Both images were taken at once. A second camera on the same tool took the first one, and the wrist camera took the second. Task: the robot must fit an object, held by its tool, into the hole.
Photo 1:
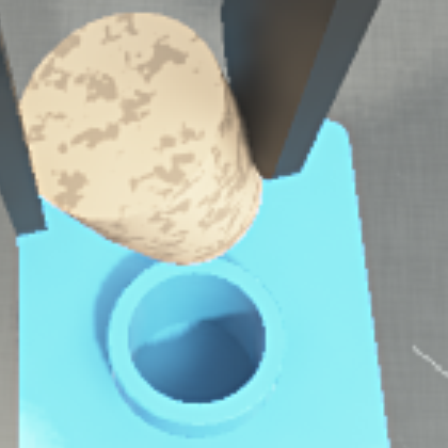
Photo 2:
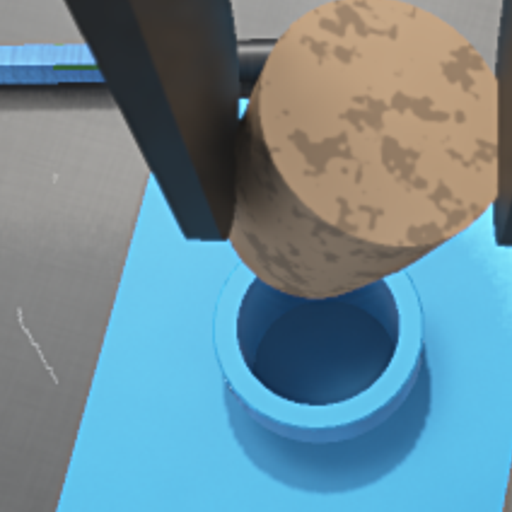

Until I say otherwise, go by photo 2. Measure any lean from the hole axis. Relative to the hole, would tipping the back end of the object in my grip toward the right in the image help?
No
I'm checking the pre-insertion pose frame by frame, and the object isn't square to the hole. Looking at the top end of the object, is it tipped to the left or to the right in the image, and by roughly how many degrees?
To the right, about 20°
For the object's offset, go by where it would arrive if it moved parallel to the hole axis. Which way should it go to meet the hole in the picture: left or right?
Left
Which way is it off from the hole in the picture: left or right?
Right
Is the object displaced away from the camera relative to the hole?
No
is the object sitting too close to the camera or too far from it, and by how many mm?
too close to the camera, 2.7 mm
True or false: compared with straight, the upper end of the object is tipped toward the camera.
True
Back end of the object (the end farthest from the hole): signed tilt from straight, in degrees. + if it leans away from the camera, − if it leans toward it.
-4°
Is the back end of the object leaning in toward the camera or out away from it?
toward
